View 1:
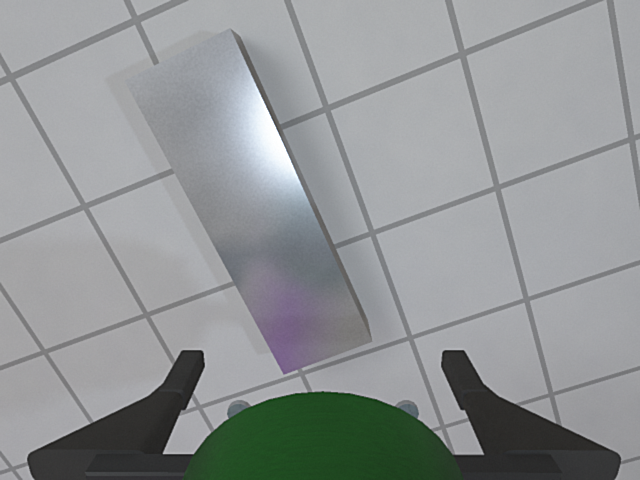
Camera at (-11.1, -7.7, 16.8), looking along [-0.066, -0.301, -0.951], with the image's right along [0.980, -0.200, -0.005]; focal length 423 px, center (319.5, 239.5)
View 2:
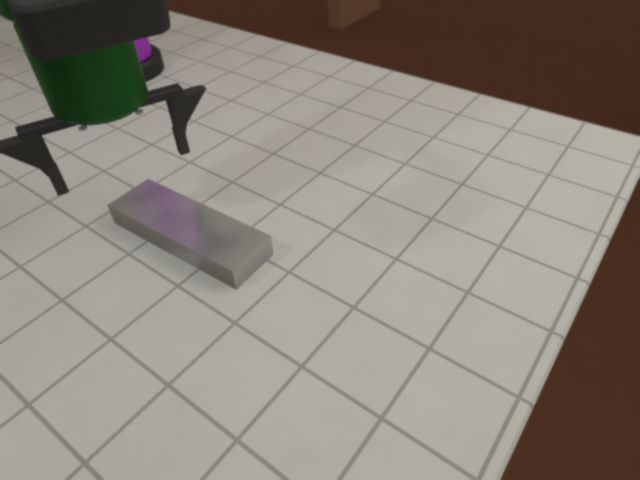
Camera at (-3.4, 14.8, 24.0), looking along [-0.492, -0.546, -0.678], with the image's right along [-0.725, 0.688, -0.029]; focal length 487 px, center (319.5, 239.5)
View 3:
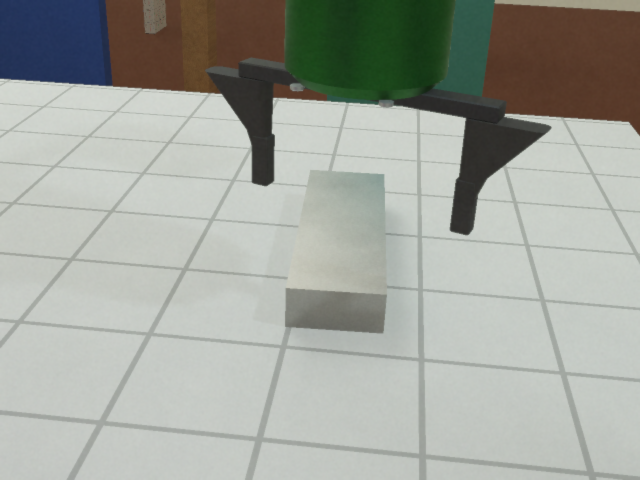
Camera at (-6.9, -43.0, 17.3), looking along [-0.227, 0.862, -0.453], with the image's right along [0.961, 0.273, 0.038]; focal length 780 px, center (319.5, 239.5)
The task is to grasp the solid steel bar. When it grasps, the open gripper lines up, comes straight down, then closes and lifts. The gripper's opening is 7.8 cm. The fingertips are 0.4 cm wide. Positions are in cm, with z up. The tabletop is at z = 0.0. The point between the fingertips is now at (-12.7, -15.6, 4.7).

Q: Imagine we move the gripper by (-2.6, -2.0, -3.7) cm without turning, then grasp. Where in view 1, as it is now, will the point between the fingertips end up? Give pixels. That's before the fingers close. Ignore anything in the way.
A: (272, 358)

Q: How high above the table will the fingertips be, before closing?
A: 1.0 cm

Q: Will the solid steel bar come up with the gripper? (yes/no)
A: no

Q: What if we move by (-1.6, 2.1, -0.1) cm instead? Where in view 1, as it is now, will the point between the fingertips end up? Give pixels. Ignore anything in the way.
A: (259, 309)

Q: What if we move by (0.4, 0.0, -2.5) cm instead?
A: (331, 319)

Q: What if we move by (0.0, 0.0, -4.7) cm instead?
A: (322, 296)

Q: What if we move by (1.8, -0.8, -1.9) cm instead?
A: (373, 338)
